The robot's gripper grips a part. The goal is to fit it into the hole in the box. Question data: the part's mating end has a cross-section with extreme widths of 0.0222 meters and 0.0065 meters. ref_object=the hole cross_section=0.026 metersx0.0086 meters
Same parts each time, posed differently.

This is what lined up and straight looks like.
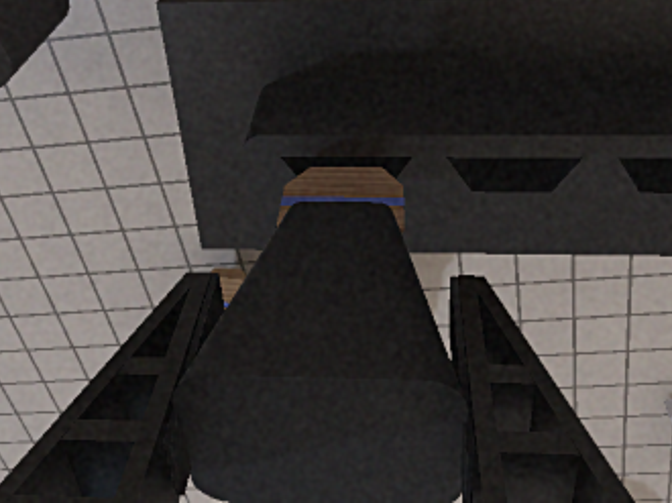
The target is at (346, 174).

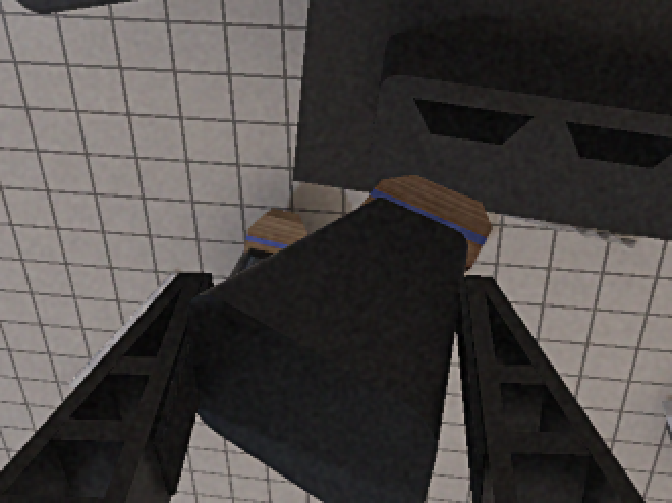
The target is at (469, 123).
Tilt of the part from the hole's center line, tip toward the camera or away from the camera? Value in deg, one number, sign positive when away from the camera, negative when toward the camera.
6.3
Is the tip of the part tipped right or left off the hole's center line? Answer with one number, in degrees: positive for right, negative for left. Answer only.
21.4
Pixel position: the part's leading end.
(445, 196)

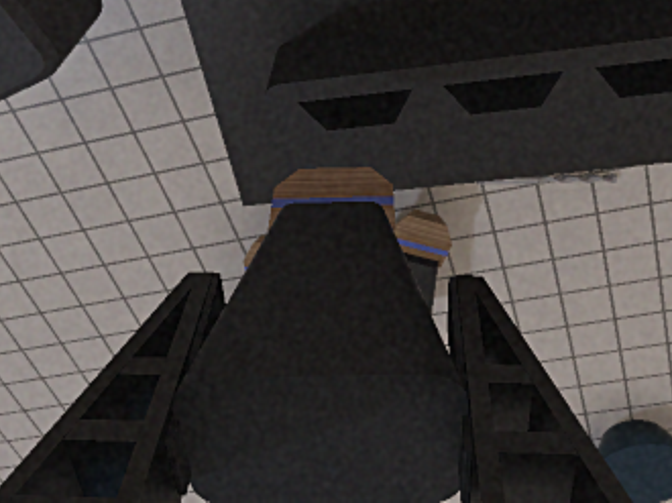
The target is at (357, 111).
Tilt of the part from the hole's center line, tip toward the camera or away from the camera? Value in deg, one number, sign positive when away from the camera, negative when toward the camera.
0.4
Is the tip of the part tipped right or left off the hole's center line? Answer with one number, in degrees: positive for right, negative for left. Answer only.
-1.7
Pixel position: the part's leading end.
(335, 176)

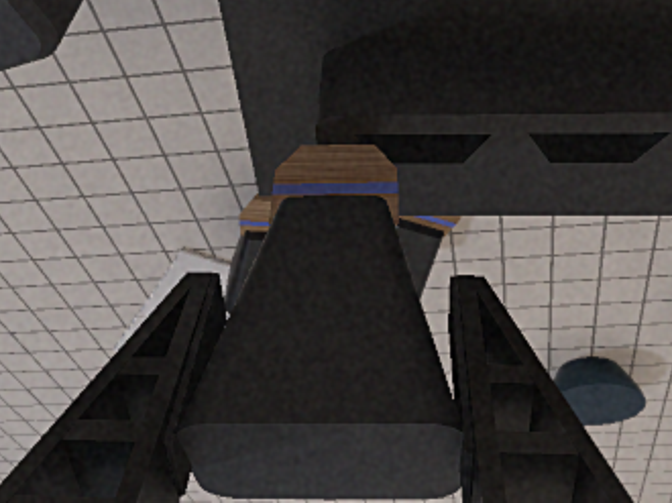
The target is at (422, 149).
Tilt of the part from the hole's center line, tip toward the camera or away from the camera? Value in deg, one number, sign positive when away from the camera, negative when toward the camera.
-0.5
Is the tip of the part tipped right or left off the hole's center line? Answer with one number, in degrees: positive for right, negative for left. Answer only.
-0.9
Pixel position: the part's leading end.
(338, 151)

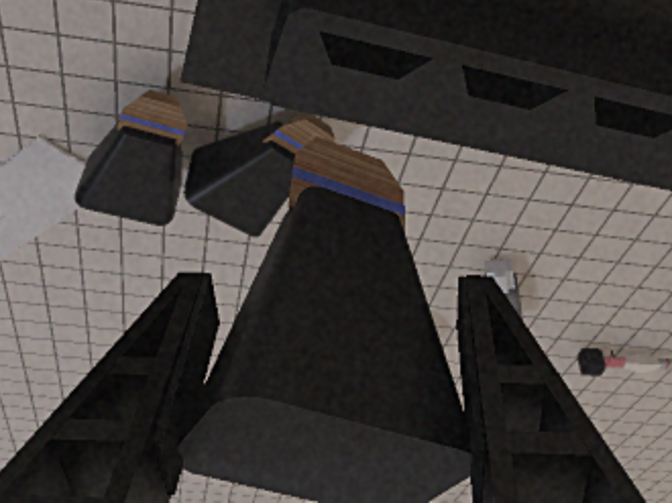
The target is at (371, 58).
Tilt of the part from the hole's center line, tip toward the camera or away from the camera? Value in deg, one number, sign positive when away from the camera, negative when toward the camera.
1.7
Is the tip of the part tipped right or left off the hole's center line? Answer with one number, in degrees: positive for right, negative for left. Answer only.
2.3
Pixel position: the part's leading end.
(345, 154)

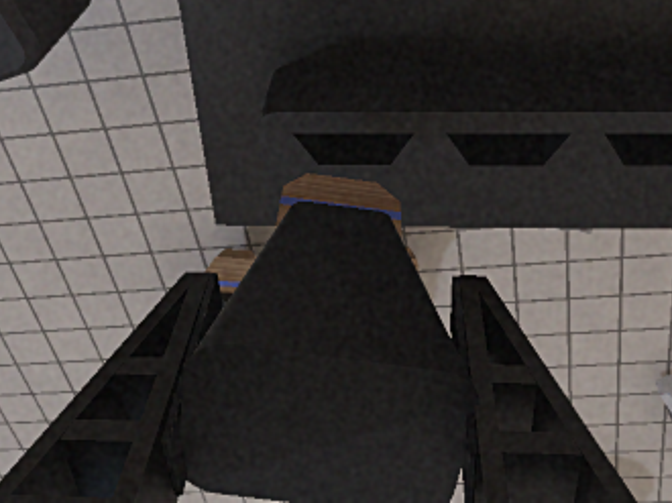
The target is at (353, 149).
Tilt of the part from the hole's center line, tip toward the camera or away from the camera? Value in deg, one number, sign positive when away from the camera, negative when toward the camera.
5.1
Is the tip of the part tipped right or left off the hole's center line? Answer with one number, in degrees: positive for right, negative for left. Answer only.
-1.2
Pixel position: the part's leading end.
(340, 186)

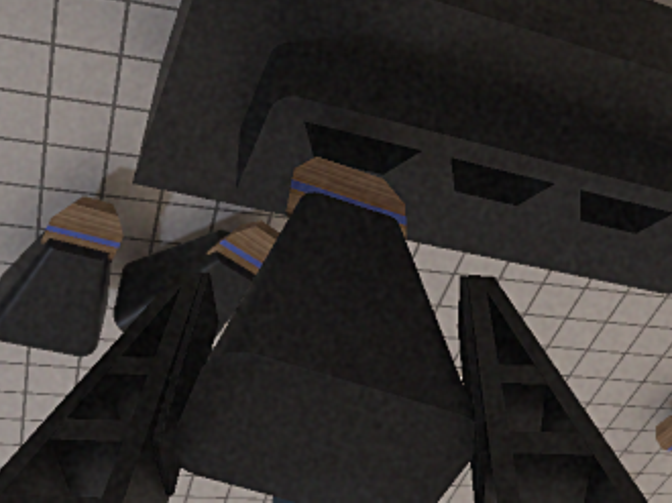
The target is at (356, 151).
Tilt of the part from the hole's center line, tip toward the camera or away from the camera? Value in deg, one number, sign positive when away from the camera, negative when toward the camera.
4.6
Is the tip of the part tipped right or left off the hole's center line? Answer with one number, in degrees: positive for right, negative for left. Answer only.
8.1
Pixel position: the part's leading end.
(346, 175)

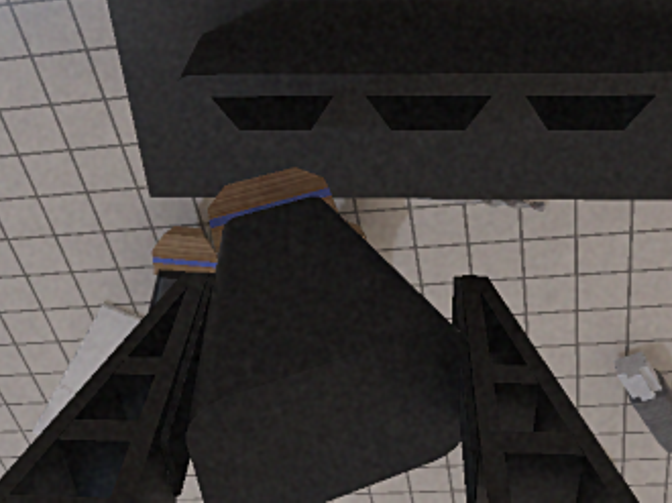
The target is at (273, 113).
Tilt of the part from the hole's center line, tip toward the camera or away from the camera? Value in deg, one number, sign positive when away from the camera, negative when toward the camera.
7.6
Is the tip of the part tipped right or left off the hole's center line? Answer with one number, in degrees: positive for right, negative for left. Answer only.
-19.3
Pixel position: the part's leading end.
(262, 184)
